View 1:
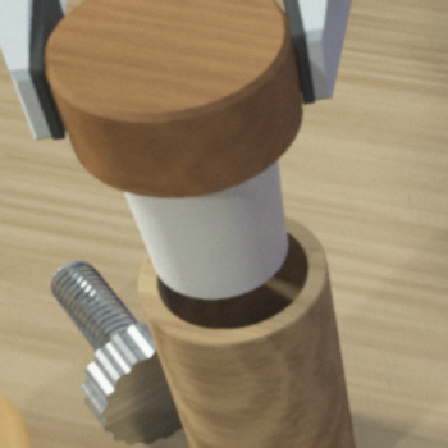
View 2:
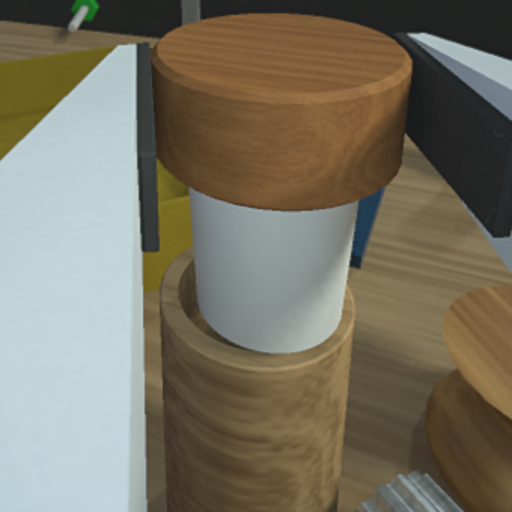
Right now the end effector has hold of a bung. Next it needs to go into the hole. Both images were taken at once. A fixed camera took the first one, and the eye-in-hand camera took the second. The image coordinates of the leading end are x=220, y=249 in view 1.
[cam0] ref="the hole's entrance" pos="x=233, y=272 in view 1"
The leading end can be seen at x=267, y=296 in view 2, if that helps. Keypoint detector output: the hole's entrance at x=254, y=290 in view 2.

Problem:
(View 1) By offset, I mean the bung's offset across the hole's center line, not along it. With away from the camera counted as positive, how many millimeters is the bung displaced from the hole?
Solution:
4.4 mm

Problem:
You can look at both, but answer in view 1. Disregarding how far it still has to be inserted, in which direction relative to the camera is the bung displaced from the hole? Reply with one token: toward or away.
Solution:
away
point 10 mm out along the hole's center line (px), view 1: x=223, y=234
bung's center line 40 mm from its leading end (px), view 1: x=176, y=73
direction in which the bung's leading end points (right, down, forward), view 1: [0.01, 0.61, 0.79]
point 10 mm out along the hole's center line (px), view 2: x=255, y=245
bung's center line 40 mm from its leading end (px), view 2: x=274, y=86
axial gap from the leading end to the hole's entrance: 2.3 mm
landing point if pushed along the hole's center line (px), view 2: x=267, y=307
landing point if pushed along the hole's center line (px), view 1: x=223, y=257

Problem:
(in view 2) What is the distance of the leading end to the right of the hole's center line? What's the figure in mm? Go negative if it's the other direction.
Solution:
2.4

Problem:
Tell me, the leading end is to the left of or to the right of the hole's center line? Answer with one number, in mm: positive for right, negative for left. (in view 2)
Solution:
2.4
